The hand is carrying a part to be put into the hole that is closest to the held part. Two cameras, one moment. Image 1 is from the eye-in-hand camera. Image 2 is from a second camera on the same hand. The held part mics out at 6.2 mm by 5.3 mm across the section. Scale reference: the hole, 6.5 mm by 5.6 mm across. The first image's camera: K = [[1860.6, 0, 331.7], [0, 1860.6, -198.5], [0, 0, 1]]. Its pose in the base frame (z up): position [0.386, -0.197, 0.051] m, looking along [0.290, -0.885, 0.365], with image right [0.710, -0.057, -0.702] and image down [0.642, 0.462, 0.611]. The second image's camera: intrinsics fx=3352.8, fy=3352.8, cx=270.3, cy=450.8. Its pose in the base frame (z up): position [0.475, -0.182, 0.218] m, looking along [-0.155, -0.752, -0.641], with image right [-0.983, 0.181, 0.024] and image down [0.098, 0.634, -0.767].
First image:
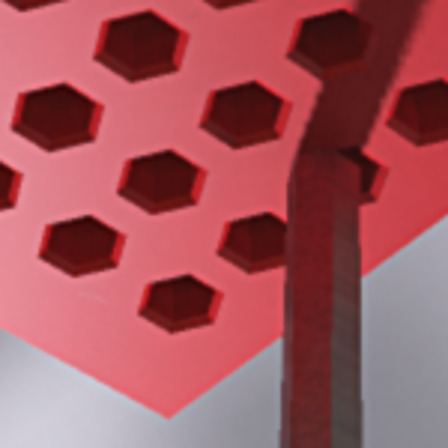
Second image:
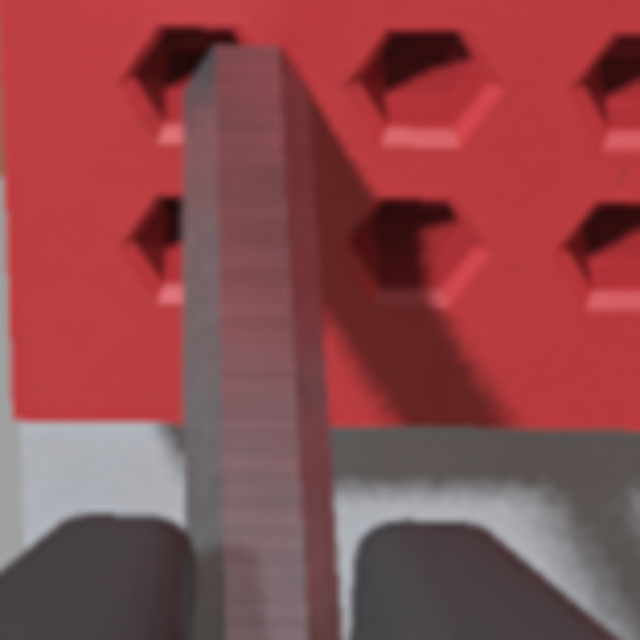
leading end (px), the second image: (245,89)
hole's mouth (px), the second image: (198,85)
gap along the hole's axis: 0.04 cm
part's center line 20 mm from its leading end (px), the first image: (321,378)

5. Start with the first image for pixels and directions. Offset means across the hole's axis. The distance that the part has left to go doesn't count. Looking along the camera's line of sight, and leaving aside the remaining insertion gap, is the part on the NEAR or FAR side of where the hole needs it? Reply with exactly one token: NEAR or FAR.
NEAR

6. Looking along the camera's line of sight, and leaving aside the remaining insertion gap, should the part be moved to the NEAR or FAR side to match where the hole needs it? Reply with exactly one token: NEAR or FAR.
FAR
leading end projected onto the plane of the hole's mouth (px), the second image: (245,85)
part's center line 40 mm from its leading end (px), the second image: (261,578)
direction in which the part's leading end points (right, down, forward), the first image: [0.00, -0.61, 0.79]

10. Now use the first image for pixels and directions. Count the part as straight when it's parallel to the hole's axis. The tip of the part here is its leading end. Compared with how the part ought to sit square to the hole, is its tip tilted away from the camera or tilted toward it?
Toward it

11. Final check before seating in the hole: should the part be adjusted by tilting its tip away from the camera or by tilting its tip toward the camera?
It should be adjusted by tilting its tip 3° away from the camera.

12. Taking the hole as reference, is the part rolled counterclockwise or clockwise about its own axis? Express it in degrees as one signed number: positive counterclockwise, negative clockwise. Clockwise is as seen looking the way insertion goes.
0
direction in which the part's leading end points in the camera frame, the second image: [-0.02, -0.57, 0.82]

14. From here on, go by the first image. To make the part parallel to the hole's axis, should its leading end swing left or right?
left

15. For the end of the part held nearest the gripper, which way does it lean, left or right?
left
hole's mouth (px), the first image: (343,179)
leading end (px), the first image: (323,170)
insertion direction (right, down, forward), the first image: [-0.07, -0.57, 0.82]
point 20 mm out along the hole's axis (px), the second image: (194,334)
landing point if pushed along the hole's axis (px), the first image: (323,166)

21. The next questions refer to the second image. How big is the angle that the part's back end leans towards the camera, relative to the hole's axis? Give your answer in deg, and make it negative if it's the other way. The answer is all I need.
+5

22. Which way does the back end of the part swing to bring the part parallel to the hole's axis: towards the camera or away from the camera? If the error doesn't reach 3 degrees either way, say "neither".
away
